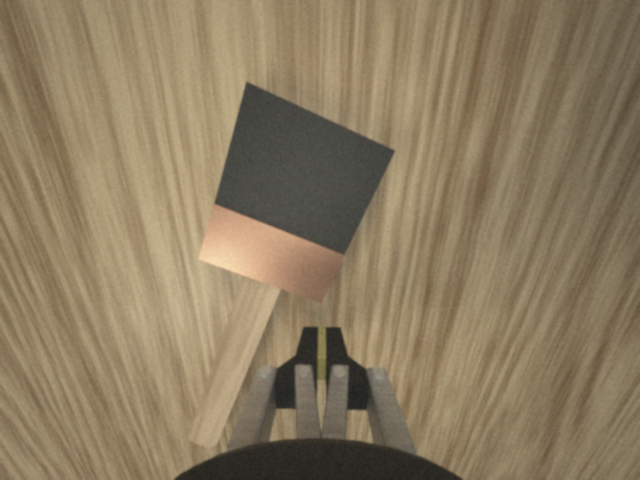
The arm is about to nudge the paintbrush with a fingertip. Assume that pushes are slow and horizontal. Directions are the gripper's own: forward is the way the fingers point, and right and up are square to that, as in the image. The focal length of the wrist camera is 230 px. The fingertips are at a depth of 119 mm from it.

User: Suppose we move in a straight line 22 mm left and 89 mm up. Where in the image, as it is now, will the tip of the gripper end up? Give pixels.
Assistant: (266, 153)

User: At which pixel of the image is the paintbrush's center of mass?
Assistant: (264, 277)

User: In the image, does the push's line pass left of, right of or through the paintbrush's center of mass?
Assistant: Right of it

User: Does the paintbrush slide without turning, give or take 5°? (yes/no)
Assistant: no

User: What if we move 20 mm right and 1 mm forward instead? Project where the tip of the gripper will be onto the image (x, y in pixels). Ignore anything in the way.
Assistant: (360, 336)

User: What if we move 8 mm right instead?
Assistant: (336, 337)

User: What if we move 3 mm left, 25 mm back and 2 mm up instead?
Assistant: (313, 378)
